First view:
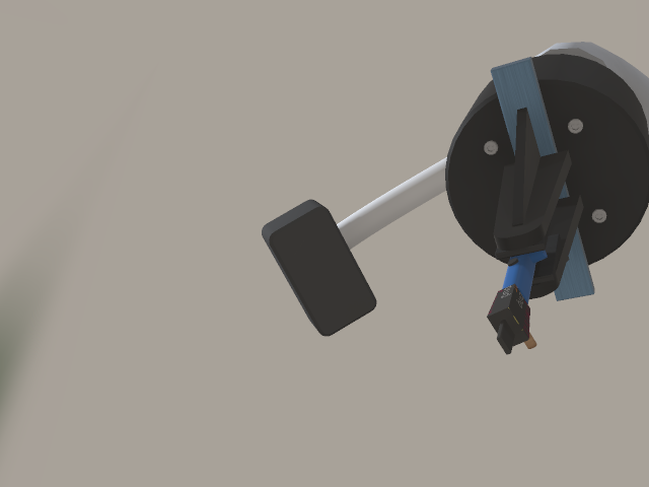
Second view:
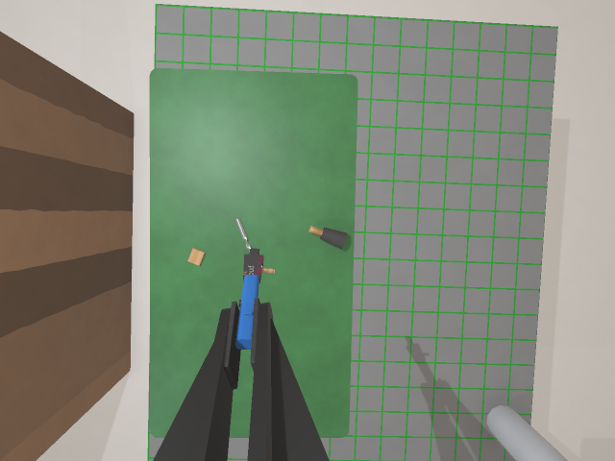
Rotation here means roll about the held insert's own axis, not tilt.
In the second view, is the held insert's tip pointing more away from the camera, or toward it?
Away
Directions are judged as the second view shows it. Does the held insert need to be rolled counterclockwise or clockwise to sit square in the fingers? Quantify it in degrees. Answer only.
14.1° counterclockwise
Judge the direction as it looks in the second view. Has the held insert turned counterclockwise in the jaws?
No
